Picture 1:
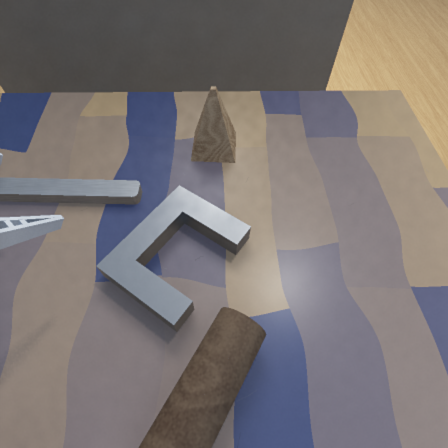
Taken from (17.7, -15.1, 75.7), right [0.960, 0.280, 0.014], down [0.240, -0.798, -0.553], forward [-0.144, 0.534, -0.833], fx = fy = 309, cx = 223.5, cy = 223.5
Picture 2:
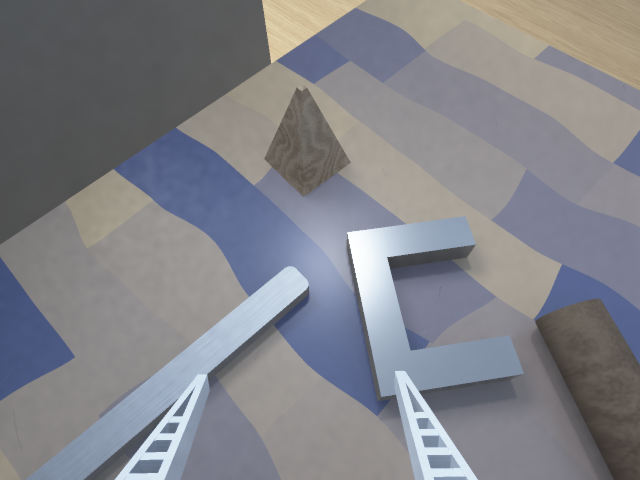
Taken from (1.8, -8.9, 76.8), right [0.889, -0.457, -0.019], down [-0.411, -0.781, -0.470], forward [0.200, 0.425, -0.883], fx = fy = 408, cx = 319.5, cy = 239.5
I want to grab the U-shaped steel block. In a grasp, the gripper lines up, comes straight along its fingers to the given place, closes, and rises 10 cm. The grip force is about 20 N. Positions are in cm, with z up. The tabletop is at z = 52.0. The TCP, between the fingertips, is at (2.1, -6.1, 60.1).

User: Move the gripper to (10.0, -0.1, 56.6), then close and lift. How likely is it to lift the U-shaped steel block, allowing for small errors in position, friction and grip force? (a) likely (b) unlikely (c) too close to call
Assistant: b

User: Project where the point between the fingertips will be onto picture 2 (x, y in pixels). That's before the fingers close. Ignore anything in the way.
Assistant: (383, 227)

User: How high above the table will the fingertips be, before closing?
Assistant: 4.6 cm

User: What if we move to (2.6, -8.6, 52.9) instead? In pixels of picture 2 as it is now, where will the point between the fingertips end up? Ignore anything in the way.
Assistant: (340, 443)

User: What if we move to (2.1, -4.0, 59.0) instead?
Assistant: (281, 340)

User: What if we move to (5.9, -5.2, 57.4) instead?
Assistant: (368, 334)
